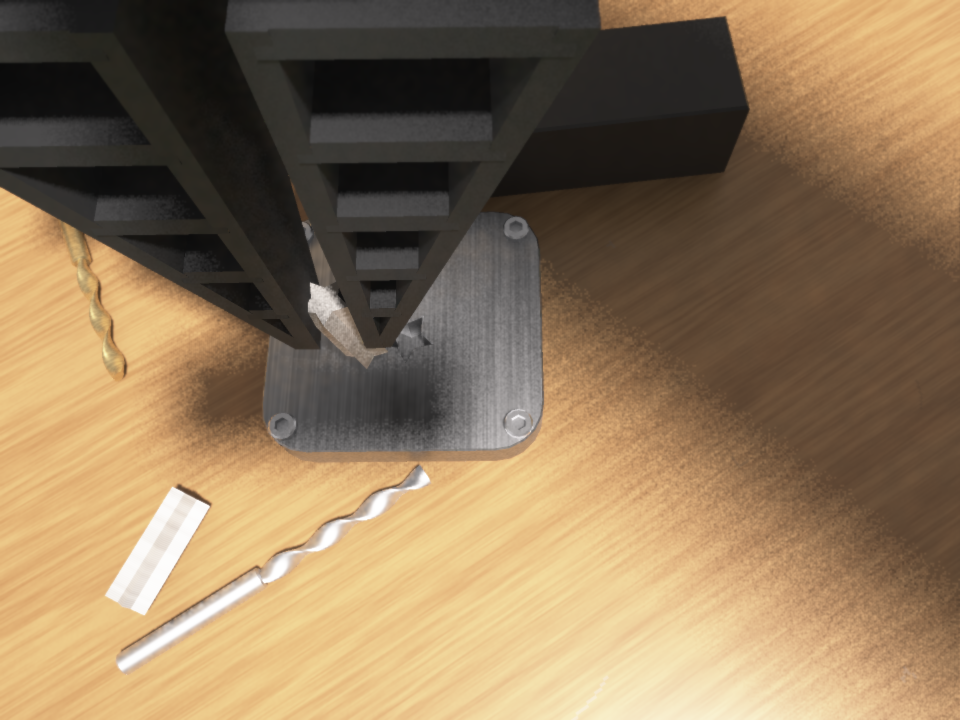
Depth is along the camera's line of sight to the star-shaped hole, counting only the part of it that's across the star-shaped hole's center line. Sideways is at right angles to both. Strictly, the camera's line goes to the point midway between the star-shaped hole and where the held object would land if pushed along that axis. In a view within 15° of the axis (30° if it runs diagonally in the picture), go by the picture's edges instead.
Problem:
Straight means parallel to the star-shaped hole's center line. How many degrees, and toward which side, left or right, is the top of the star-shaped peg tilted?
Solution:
7 degrees, left
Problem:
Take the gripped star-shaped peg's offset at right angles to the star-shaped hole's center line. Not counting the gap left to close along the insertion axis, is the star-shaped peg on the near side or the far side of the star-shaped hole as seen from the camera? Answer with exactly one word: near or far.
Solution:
near
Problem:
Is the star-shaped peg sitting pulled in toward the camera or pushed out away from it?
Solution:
Pulled in toward the camera, 5.1 mm.
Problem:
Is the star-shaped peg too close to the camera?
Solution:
Yes.
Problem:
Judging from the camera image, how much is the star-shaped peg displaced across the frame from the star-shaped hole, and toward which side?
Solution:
8.6 mm toward the left
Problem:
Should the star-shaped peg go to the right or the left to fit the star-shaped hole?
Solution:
It should go to the right.
